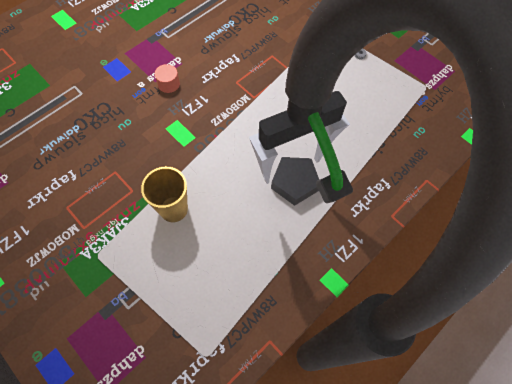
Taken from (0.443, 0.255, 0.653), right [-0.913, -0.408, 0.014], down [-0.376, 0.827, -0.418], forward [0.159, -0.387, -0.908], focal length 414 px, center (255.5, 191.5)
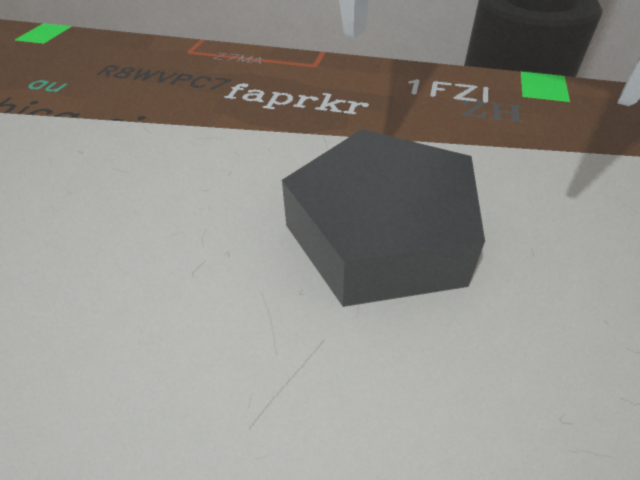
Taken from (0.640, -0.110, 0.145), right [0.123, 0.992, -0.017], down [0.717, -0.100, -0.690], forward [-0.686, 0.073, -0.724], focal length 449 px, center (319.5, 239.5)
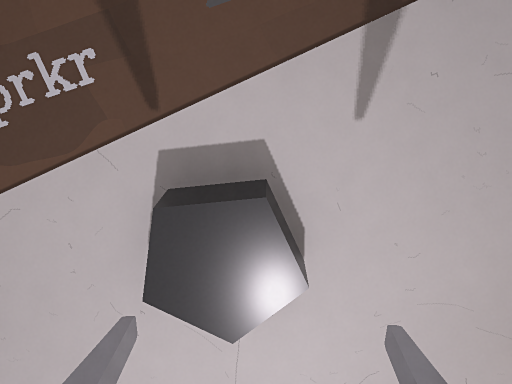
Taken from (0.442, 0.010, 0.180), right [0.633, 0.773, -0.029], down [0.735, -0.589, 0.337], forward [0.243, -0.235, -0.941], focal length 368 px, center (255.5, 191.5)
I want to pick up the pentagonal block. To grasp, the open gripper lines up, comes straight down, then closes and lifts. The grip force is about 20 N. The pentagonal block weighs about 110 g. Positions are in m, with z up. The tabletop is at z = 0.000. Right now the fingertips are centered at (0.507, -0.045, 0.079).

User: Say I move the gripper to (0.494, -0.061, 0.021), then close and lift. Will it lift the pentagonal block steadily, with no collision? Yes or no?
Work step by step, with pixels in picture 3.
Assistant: Open fingertips: (135, 243) and (307, 248)
Their height above the table: 0.021 m
Way in: clear.
The fingers overlap it by 0.006 m from their tips.
Width at the pads: 0.070 m
Once gripped, the pads press on it about 20° from head-on.
Weight: about 110 g
Center of mass: (223, 257), 0.011 m horizontally from the middle of where it's gripped
The pads can hold that.
Answer: Yes

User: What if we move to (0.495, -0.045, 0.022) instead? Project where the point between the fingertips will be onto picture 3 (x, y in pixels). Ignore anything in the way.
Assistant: (246, 230)

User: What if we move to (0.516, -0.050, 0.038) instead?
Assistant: (265, 283)
